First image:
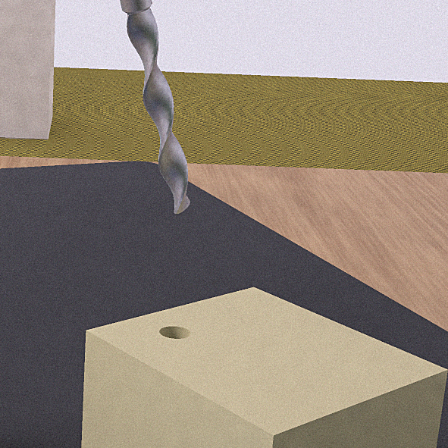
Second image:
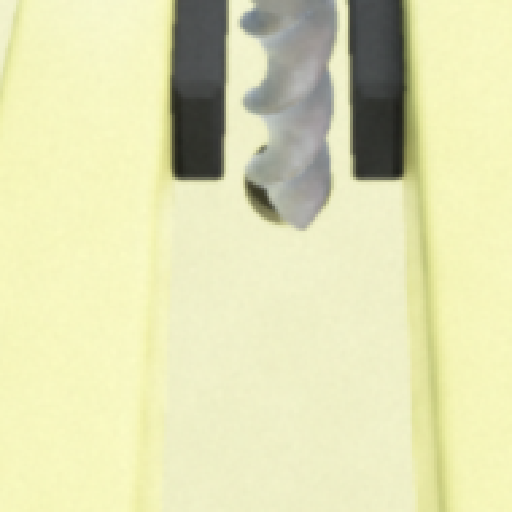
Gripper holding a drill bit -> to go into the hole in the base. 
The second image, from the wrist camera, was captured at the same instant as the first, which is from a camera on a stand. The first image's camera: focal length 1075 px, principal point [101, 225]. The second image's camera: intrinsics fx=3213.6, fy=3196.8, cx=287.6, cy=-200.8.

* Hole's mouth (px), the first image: [175, 332]
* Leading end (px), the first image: [182, 206]
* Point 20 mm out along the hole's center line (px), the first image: [181, 239]
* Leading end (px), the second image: [288, 192]
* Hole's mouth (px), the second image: [288, 181]
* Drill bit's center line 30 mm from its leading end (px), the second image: [288, 38]
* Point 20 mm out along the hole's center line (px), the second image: [291, 195]
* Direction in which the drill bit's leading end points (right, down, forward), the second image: [0.00, 0.40, 0.92]
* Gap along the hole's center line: 26.9 mm
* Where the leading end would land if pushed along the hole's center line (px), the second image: [283, 173]
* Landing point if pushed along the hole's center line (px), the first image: [173, 333]

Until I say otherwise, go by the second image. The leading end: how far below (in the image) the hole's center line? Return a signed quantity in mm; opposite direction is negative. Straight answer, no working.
-0.6

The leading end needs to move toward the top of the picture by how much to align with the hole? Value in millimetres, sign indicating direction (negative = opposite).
-0.6

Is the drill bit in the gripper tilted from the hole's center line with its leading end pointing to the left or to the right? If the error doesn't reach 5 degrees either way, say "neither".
neither

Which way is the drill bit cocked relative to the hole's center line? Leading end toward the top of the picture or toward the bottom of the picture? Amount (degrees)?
Down, 19 degrees

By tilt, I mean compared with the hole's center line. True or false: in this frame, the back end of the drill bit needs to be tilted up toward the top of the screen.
False
